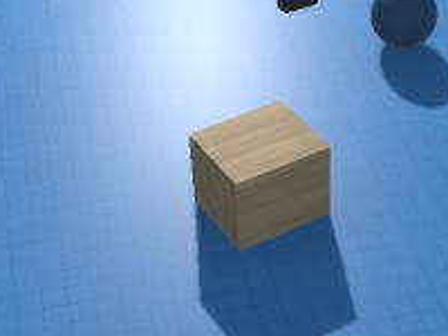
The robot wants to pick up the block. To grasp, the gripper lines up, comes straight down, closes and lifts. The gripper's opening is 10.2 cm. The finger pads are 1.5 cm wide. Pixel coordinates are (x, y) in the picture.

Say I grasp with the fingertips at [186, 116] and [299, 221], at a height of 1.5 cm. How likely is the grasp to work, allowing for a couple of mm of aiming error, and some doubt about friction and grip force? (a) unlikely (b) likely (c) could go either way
b
